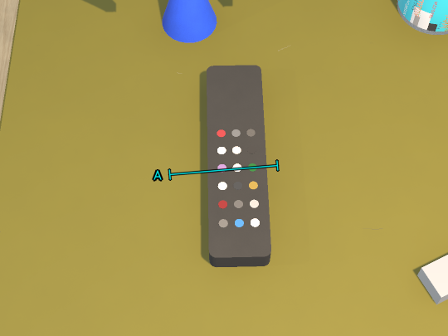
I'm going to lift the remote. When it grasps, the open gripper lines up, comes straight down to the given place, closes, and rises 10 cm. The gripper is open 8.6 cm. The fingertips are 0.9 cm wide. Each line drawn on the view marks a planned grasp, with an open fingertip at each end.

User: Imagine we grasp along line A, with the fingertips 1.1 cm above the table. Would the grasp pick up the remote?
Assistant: Yes
